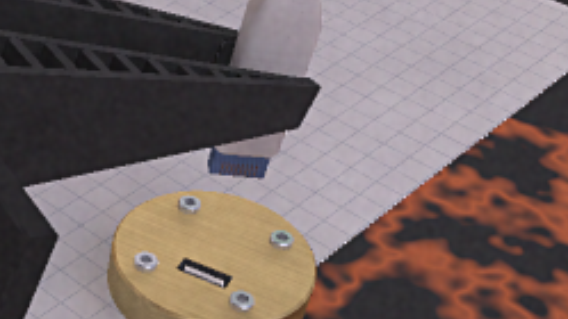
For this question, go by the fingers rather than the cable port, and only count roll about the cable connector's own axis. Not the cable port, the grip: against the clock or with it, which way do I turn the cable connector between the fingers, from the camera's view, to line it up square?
against
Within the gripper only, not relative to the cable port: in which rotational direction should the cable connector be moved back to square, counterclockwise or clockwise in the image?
Counterclockwise
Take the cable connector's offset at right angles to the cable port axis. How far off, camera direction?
7.2 mm too far from the camera.
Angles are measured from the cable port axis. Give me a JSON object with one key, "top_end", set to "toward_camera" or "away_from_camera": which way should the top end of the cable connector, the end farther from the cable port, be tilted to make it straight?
{"top_end": "toward_camera"}
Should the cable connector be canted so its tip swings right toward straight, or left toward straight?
Right
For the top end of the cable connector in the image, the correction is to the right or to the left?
left
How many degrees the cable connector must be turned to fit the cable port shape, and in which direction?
28.5° clockwise
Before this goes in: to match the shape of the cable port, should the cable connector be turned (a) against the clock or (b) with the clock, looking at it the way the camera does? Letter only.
b
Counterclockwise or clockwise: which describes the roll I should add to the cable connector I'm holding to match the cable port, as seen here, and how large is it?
Clockwise, 28.5°.
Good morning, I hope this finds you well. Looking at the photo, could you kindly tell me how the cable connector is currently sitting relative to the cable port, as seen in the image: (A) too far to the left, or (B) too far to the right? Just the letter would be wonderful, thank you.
B
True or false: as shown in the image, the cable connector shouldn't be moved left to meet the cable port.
False
